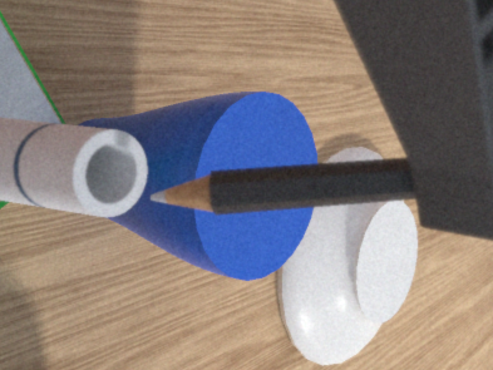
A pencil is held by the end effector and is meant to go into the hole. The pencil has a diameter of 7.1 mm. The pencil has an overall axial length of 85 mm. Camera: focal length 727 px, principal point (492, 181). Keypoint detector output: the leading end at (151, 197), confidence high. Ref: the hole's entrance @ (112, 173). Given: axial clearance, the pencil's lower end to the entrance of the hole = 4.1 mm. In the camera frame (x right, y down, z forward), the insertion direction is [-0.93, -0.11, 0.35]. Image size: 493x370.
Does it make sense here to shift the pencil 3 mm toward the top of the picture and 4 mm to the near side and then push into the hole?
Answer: No. Tilt the pencil's tail end 13° toward the bottom of the picture and 30° to the near side, pivoting on its leading end. Then make that move, and slide it straight in.
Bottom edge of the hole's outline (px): (106, 203)
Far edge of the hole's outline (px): (136, 177)
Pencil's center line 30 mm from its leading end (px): (347, 183)
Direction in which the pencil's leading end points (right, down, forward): [-0.98, 0.07, -0.18]
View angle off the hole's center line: 42°
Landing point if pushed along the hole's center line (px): (131, 194)
